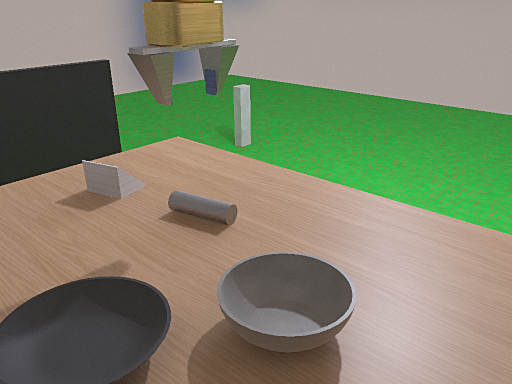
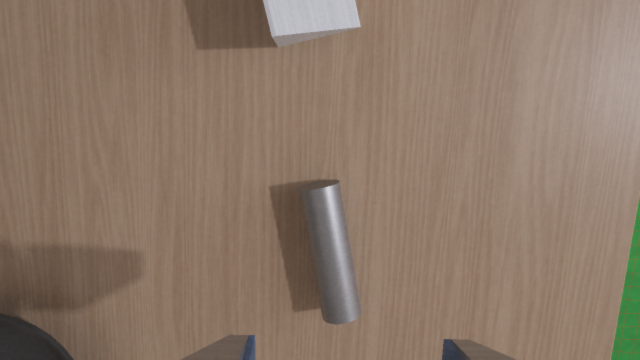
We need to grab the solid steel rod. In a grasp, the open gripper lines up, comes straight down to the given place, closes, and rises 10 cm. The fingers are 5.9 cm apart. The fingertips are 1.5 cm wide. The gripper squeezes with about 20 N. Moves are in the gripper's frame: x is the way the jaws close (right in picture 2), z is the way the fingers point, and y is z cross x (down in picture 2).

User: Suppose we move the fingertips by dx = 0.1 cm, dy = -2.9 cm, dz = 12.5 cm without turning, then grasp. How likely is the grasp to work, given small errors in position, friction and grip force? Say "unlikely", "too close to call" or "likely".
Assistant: too close to call
